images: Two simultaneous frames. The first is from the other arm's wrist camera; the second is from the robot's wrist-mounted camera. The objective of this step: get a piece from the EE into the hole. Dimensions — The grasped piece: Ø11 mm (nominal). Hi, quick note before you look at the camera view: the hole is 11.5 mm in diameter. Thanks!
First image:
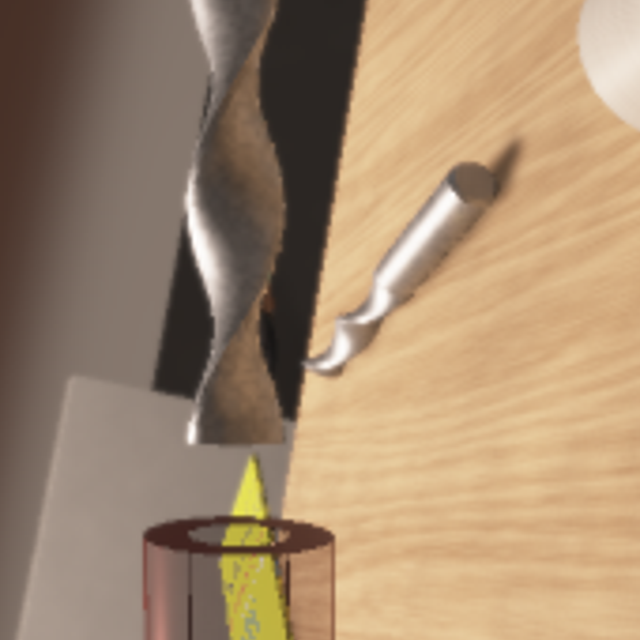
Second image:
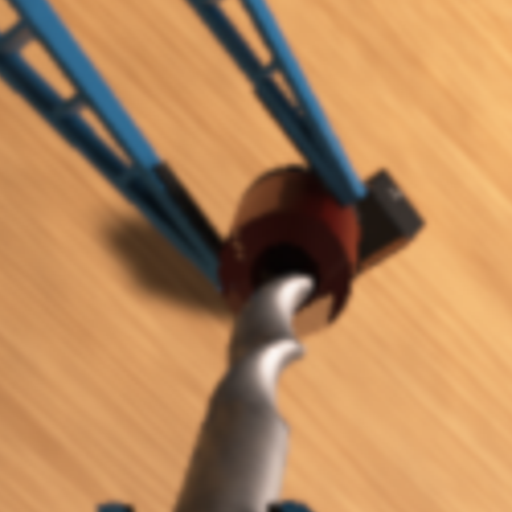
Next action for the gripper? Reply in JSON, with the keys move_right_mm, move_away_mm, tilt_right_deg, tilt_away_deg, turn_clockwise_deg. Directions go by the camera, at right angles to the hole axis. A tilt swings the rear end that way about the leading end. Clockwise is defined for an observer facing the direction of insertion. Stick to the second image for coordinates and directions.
{"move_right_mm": 0.0, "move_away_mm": 0.0, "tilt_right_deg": 0, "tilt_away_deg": 0, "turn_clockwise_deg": 0}
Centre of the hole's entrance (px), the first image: x=237, y=534
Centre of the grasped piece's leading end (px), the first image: x=236, y=442
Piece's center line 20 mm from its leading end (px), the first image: x=236, y=267
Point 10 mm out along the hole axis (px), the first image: x=237, y=448
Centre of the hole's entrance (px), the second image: x=284, y=275
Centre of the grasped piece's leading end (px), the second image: x=279, y=297
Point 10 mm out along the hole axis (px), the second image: x=280, y=295
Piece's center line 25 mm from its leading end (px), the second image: x=265, y=355
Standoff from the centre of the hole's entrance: 10.7 mm
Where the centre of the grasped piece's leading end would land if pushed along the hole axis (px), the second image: x=284, y=275
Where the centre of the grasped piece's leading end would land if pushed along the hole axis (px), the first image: x=237, y=534
